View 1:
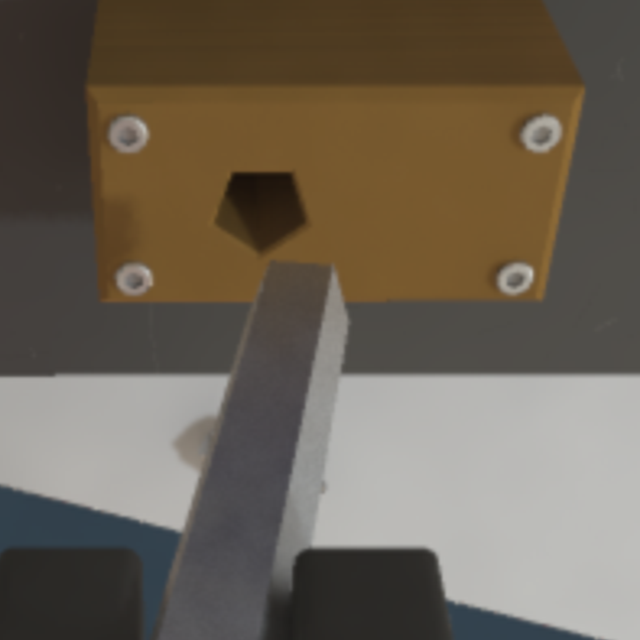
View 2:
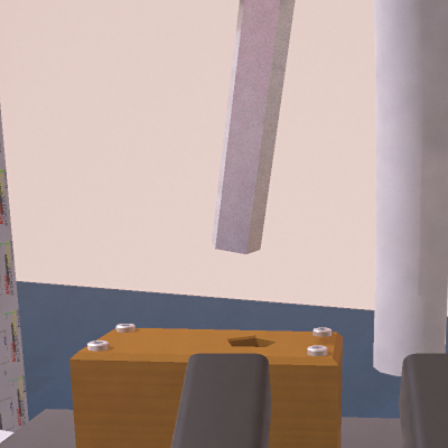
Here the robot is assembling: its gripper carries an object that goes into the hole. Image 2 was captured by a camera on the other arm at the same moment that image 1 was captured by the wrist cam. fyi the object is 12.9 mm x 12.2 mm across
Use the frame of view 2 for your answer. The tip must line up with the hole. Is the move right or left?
Right
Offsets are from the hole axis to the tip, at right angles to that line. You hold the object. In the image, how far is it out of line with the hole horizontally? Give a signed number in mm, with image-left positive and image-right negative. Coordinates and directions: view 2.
+4.1 mm
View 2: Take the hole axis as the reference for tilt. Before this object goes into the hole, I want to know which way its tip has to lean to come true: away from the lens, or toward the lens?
Toward the lens
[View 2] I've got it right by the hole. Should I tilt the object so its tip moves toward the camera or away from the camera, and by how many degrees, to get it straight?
Tip toward the camera, 8°
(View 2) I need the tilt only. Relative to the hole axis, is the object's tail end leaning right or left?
Right
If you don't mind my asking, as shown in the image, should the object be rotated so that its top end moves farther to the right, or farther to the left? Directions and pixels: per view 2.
Its top end should move 8° farther to the left.
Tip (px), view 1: (299, 303)
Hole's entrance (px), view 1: (260, 211)
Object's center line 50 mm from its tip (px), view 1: (246, 523)
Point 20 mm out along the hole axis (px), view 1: (265, 287)
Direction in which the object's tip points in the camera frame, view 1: [0.16, -0.58, 0.80]
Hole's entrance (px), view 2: (252, 341)
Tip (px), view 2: (234, 247)
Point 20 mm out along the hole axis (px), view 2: (251, 266)
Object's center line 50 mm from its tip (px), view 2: (261, 39)
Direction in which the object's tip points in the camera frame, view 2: [-0.17, 0.92, 0.36]
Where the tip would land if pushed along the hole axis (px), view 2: (236, 341)
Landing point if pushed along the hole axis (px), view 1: (289, 206)
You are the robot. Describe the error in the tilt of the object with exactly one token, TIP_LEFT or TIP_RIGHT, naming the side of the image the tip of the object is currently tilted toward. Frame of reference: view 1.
TIP_RIGHT
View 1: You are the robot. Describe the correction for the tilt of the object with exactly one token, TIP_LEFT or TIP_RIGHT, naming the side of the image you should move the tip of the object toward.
TIP_LEFT
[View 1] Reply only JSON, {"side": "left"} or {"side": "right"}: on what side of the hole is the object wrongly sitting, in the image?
{"side": "right"}
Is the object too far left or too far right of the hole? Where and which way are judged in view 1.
right
